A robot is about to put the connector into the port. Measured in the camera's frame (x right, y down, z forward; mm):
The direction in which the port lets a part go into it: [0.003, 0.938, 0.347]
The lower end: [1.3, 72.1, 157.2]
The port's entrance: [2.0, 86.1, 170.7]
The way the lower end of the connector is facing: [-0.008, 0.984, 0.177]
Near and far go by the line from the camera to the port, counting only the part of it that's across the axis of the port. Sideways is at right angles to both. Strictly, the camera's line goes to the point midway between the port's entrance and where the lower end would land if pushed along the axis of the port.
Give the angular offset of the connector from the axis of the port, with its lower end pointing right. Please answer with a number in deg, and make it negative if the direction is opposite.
-1
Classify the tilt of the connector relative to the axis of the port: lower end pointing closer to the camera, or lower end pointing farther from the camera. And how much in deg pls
closer, 10°
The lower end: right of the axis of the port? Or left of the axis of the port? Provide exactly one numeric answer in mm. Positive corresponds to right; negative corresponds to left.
-0.6
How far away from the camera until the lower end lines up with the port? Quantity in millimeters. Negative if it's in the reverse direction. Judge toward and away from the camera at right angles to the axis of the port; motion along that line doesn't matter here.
7.8
